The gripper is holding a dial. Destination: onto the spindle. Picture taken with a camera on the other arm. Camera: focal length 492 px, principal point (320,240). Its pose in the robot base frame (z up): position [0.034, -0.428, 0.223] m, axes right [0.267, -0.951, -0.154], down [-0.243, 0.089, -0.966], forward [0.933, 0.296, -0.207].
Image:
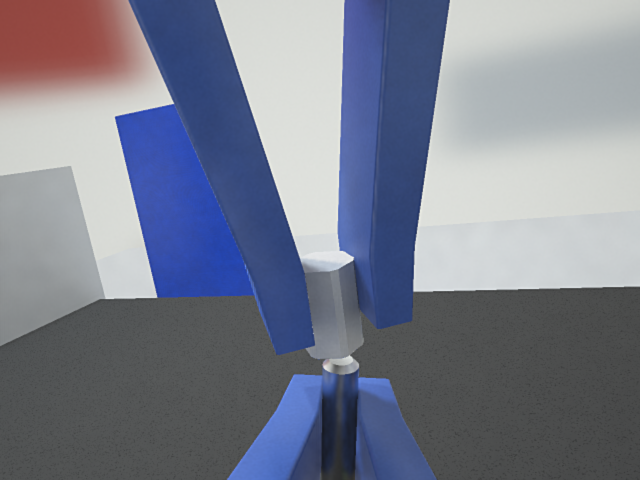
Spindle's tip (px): (341,359)
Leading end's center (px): (333,344)
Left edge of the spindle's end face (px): (328,359)
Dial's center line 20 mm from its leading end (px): (322,267)
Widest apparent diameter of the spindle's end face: 24 px
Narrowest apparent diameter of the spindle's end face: 12 px
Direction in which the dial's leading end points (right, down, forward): [0.13, 0.95, 0.29]
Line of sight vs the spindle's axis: 61.6°
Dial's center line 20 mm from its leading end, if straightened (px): (335,265)
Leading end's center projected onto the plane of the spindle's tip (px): (333,360)
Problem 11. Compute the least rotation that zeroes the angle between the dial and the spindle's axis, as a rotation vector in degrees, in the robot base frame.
[7, 4, 1]
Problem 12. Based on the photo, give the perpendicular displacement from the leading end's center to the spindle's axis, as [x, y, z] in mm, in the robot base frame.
[1.1, -1.7, -0.3]
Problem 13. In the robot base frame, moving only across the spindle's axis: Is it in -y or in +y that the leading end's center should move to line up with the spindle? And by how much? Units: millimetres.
-y, 2 mm
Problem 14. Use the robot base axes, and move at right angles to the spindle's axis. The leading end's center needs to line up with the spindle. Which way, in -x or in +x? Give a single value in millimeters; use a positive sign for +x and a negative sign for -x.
+1
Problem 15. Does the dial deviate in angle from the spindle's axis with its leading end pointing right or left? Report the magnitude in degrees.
Right, 8.0°
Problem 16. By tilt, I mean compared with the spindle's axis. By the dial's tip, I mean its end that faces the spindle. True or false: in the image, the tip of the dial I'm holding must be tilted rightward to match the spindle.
False
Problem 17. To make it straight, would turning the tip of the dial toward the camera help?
Yes
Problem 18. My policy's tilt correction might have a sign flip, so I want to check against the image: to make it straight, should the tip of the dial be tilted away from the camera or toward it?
The tip should be tilted toward the camera.
